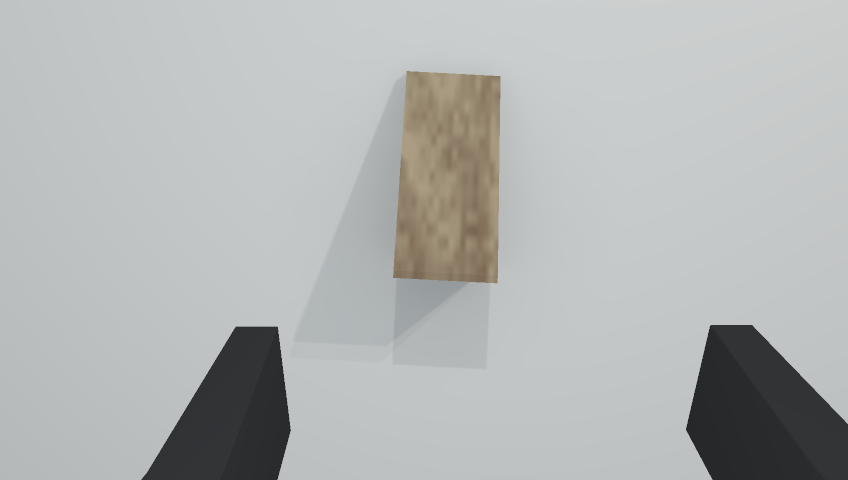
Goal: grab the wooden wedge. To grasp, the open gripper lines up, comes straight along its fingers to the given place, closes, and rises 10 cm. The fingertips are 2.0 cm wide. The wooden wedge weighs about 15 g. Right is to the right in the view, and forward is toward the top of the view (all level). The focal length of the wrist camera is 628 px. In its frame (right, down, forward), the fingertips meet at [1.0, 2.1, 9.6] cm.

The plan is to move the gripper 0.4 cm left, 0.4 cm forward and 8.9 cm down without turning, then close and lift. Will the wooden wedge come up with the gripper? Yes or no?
Yes
